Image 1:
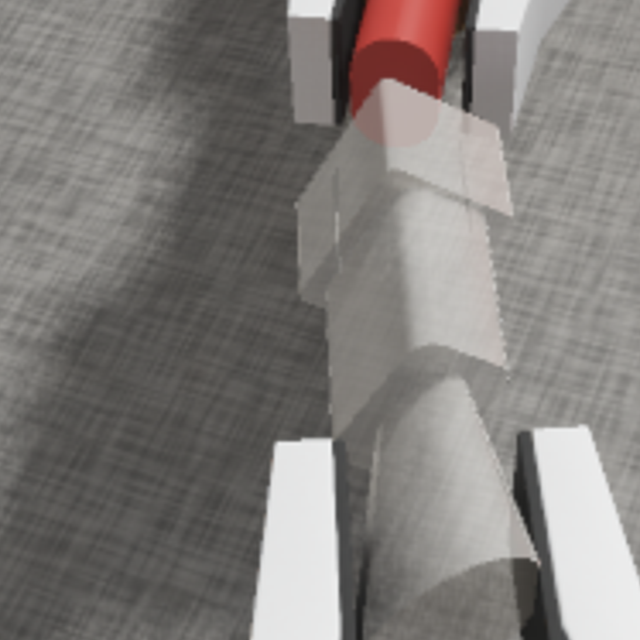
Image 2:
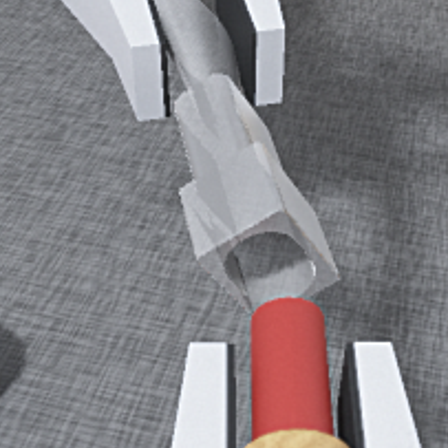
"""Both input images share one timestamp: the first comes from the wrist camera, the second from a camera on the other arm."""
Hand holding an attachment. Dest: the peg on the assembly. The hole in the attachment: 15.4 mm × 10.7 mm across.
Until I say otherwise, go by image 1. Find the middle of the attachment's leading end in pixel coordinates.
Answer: (395, 166)
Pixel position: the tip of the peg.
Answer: (394, 95)
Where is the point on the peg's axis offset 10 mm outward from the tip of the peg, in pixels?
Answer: (380, 155)
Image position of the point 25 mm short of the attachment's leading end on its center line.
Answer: (412, 342)
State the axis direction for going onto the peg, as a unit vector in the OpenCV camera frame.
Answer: [0.17, -0.78, 0.60]
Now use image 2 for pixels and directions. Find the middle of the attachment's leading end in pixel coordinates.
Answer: (270, 269)
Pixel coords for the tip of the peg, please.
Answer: (286, 334)
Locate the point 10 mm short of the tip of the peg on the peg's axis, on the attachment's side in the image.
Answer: (283, 279)
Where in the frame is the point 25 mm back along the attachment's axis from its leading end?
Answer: (233, 156)
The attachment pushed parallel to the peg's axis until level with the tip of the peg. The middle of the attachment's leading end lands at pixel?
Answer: (273, 333)
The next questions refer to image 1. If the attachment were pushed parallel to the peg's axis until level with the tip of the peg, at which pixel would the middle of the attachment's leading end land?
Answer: (410, 95)
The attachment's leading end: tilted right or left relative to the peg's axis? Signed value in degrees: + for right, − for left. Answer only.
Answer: -11
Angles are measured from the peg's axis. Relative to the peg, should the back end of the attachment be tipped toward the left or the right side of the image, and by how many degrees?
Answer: Toward the left side, 11 degrees
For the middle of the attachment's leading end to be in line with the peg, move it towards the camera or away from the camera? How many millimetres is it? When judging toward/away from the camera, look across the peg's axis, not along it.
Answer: 0.4 mm away
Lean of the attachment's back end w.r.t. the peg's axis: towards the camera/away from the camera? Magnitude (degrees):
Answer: 3 degrees towards
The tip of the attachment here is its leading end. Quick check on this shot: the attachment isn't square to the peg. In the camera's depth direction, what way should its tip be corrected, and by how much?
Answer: Toward the camera, 3°
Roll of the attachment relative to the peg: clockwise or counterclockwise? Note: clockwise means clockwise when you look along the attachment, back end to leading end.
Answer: Clockwise
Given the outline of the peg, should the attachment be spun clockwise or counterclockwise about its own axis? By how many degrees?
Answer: 31 degrees counterclockwise
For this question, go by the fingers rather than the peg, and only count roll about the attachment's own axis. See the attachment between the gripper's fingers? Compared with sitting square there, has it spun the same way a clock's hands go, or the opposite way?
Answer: It has spun the same way as a clock's hands, by 31°.
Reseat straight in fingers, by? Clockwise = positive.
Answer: -31°
